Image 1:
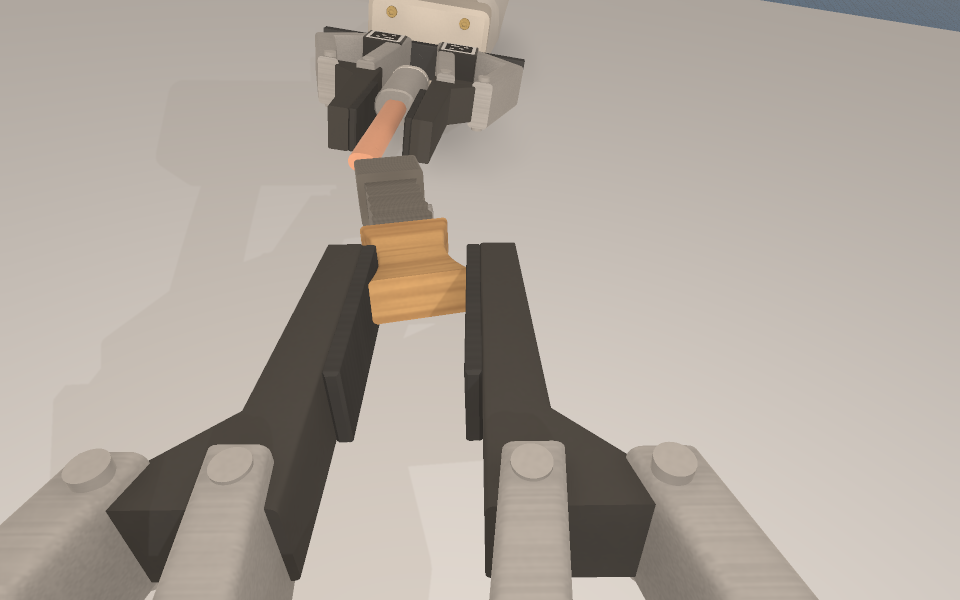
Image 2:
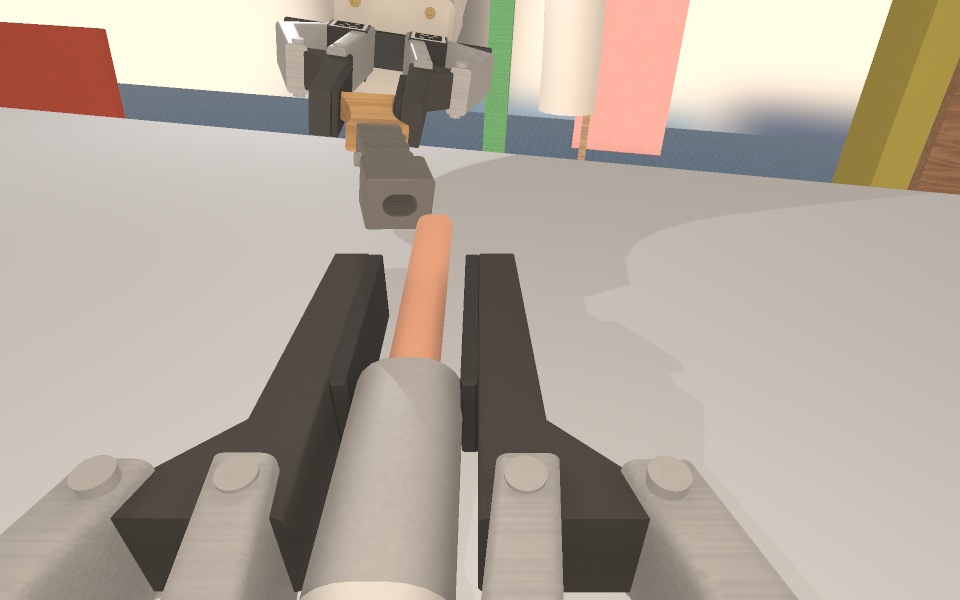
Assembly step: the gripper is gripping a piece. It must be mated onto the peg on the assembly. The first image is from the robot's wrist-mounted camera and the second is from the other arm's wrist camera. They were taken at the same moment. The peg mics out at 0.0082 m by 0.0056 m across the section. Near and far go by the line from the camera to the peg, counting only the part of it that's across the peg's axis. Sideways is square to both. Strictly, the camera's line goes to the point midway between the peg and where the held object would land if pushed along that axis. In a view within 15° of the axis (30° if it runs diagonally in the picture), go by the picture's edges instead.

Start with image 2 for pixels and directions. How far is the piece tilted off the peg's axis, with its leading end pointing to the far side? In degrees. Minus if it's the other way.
+2.5

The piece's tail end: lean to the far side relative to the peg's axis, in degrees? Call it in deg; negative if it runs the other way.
-2.5

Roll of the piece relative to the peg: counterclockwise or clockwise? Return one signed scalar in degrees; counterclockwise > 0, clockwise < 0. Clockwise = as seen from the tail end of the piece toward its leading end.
+8.7

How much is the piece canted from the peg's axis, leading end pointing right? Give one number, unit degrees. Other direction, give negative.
+17.3

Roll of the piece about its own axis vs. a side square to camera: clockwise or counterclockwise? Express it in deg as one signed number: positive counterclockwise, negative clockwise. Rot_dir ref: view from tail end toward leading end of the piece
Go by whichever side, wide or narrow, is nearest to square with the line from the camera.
+20.3
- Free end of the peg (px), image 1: (362, 162)
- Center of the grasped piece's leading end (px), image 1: (387, 182)
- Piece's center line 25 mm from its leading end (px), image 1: (397, 216)
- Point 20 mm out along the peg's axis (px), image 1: (344, 192)
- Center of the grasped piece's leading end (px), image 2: (400, 205)
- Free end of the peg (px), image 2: (434, 225)
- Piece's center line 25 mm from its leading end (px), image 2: (384, 159)
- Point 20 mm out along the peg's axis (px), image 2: (440, 190)
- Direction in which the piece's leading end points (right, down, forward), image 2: [0.28, 0.62, -0.73]
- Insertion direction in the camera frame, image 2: [0.00, 0.55, -0.83]
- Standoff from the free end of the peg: 10.4 mm
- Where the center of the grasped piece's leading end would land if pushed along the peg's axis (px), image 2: (394, 224)
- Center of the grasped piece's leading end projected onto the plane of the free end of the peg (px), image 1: (394, 167)

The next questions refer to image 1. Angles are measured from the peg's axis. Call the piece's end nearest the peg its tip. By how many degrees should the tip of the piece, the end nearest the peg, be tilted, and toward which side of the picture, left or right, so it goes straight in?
12.1° to the right

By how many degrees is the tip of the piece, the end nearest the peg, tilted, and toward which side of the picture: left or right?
12.1° to the left
